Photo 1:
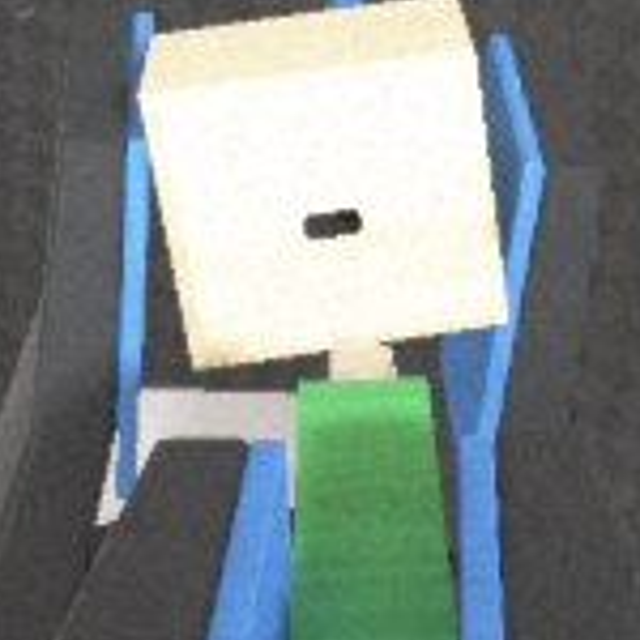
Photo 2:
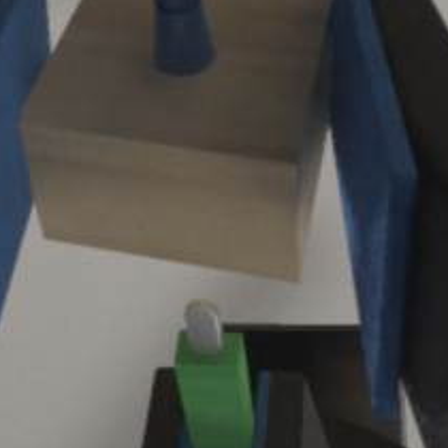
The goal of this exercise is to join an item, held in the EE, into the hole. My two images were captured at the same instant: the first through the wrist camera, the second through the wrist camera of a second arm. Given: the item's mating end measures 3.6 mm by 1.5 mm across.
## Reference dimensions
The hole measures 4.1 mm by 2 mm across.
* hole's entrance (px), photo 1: [332, 224]
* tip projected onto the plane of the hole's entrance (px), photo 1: [349, 230]
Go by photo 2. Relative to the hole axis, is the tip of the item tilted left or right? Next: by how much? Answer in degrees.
left, 2°
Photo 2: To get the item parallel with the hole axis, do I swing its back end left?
yes
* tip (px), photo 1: [361, 349]
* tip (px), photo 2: [199, 303]
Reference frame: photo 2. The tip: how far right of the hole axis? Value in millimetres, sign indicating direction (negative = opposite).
-1.2
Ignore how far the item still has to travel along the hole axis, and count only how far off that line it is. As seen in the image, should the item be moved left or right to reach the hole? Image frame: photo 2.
Right
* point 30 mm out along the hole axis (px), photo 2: [217, 356]
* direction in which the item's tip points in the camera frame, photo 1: [-0.09, -0.36, 0.93]
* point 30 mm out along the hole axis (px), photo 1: [348, 423]
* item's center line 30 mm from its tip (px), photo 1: [372, 604]
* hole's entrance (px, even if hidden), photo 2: [197, 177]
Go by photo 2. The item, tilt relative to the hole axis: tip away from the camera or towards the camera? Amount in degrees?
towards, 2°
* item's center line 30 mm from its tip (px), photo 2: [224, 438]
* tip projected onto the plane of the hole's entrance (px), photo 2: [184, 181]
